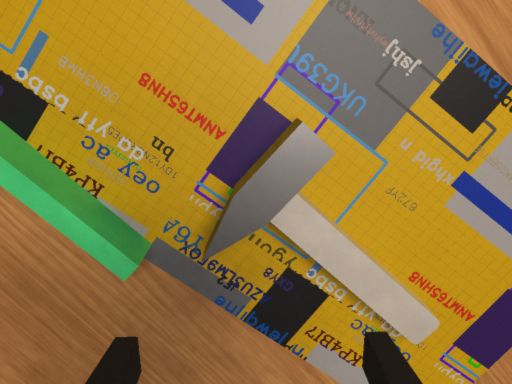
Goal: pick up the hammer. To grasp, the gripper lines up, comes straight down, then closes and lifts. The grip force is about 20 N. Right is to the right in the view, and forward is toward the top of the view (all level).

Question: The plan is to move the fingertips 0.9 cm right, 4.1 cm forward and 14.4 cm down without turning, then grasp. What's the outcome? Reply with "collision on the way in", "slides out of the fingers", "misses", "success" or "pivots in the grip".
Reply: collision on the way in

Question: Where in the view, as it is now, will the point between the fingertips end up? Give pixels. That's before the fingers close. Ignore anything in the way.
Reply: (263, 146)
